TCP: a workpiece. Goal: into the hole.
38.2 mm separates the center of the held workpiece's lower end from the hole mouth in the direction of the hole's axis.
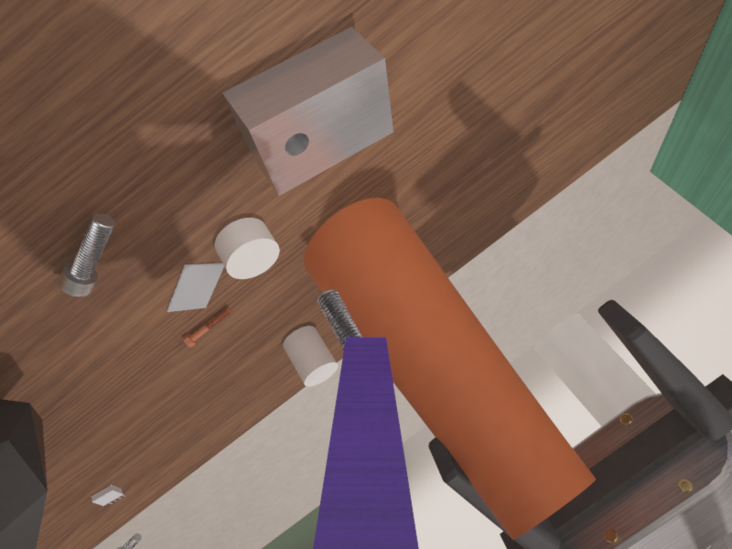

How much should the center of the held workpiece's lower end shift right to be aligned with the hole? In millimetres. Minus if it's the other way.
17.1
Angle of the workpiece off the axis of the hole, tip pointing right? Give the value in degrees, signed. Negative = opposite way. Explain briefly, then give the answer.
Tip at (327,295)
10 mm back along its center line: (344,327)
If it were straight, that would be at (346,324)
The difference has a component of 3.3 px left
At about 3.96 px/mm, that's 3.3 / 3.96 = 0.8 mm
Its back end leans asin(0.8 / 10) = 5° that way, so its tip points right
Answer: 5
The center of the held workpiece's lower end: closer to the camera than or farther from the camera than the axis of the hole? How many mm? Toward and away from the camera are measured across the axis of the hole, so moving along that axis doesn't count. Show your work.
Tip at (327,295), hole at (297,144)
Gap along the axis ≈ 38.2 mm
Pushed straight in, it lands at (265,202)
Its miss has a component of 28.5 px farther from the camera
Scale that way ≈ 2.44 px/mm
Offset = 28.5 / 2.44 = 11.7 mm
Answer: 11.7 mm farther
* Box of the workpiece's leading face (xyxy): [317, 288, 337, 302]
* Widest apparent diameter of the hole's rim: 27 px
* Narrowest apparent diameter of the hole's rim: 19 px
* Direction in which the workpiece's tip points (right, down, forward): [-0.46, -0.78, 0.43]
